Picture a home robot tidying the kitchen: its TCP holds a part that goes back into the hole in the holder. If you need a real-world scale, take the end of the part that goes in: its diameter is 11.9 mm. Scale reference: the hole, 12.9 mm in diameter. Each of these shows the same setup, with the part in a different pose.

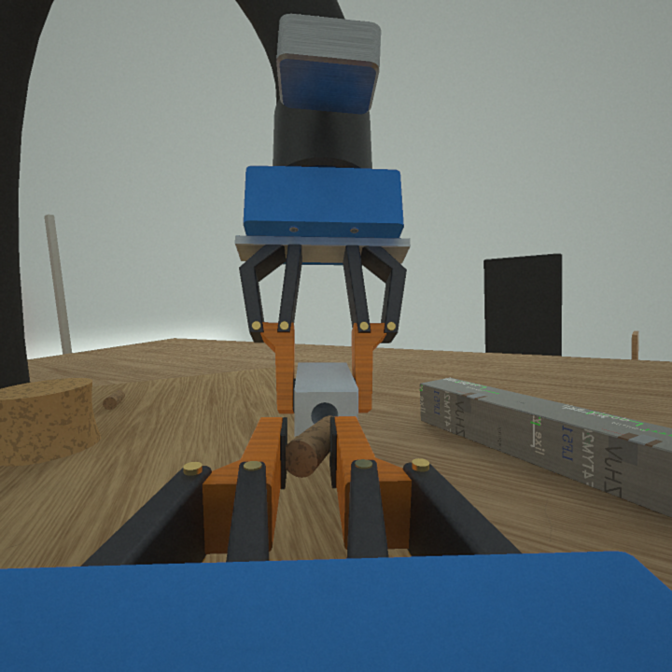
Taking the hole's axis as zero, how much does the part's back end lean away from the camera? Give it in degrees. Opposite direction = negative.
-4
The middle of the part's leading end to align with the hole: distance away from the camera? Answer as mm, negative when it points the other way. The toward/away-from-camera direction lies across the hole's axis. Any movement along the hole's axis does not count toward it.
4
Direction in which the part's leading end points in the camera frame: [0.30, -0.10, 0.95]

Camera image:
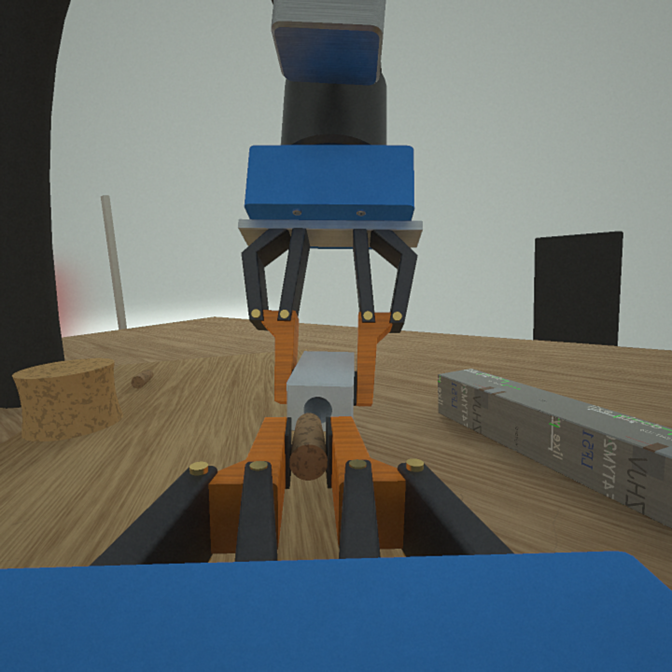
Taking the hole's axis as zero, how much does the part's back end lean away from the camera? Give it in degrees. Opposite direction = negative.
-2
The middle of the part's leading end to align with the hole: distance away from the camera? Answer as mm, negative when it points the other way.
0
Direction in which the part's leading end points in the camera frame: [-0.06, -0.16, 0.98]

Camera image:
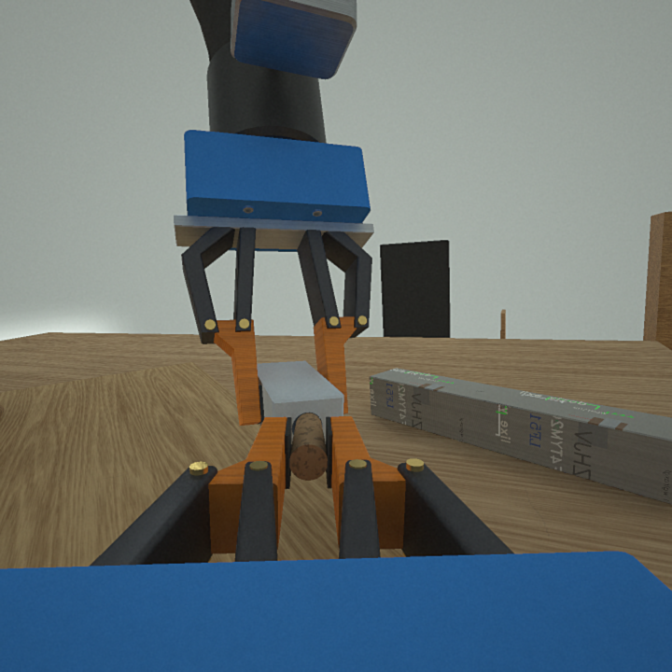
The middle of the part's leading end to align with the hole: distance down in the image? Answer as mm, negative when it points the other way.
2
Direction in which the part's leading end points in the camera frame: [-0.06, -0.16, 0.98]

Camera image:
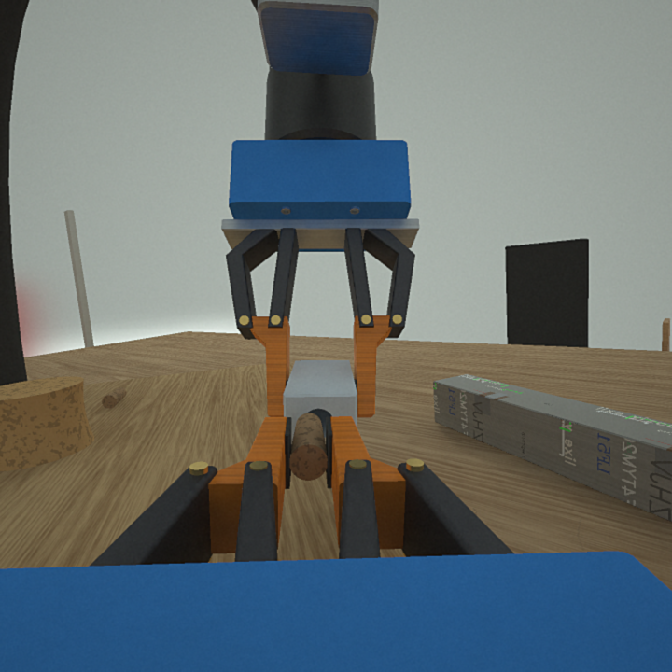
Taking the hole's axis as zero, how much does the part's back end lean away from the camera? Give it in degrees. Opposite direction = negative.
1
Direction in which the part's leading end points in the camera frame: [-0.06, -0.16, 0.98]

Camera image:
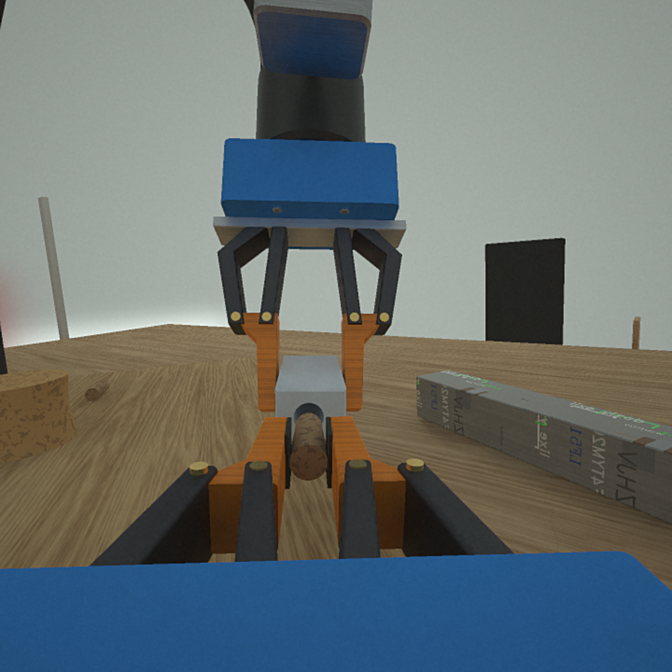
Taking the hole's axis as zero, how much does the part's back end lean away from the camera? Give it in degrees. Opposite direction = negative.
0
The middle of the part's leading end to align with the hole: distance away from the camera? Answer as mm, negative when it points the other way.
0
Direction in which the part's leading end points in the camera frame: [-0.06, -0.16, 0.98]

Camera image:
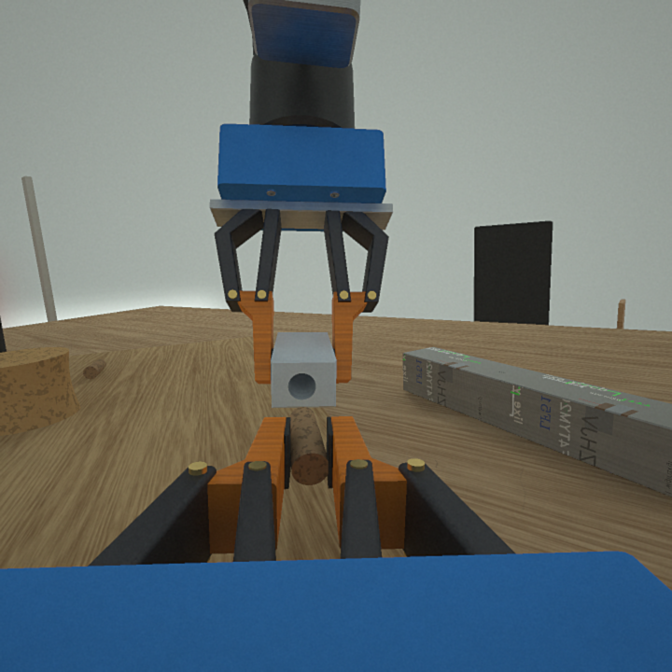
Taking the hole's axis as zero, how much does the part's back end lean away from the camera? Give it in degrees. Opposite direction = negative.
8
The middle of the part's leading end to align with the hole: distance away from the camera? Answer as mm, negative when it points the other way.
-4
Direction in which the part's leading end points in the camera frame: [-0.16, -0.33, 0.93]

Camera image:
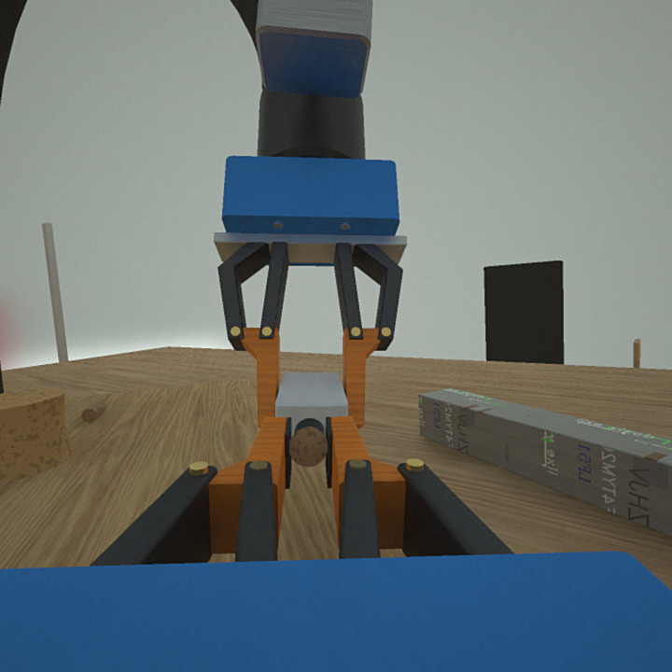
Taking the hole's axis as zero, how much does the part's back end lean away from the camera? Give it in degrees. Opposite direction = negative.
-16
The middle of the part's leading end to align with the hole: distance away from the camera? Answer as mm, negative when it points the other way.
-2
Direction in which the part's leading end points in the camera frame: [-0.05, 0.17, 0.98]
